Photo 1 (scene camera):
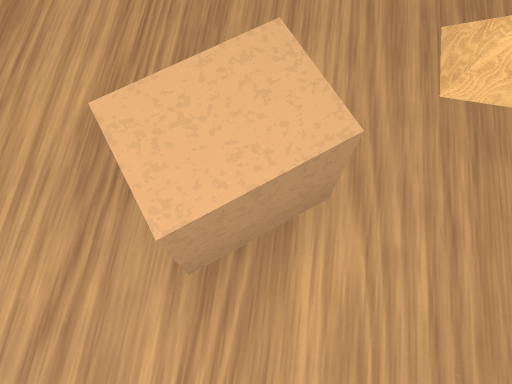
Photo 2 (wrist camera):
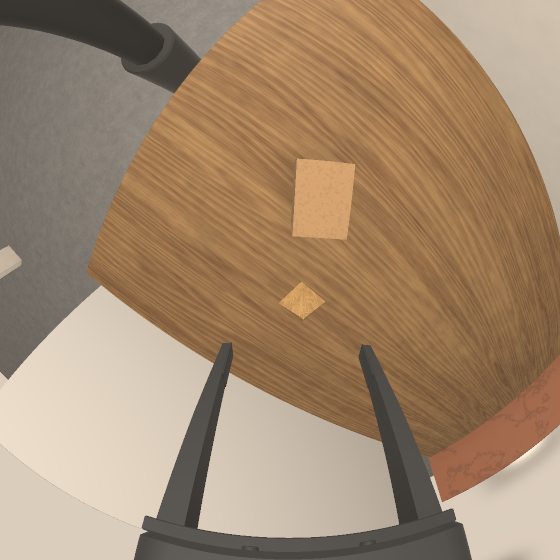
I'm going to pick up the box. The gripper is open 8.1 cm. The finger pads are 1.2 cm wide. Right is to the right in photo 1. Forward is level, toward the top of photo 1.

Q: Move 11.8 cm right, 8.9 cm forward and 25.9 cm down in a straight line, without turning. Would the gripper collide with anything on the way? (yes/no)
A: yes
